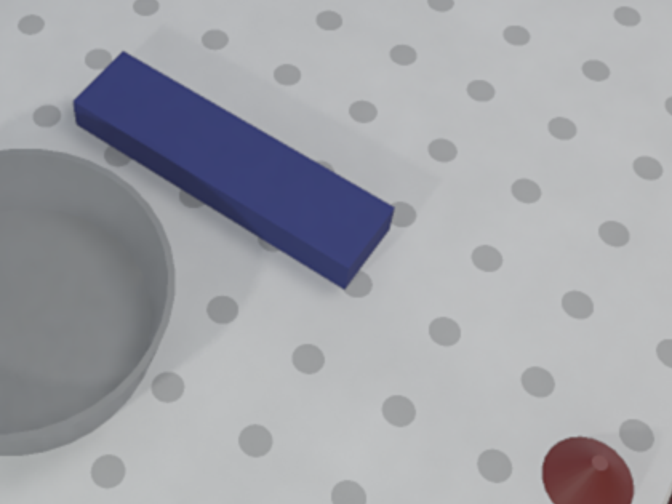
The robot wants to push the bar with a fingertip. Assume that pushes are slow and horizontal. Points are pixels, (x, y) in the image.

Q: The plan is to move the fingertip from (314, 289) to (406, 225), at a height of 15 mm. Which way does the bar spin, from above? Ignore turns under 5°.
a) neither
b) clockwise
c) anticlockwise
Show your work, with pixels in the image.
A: In the image, it goes mostly right.
The center of mass is at (228, 164). Projected to the push's height, it's at (228, 159).
The push's line passes below the center of mass.
Pushing right, below the center of mass, turns it counterclockwise.
Answer: c
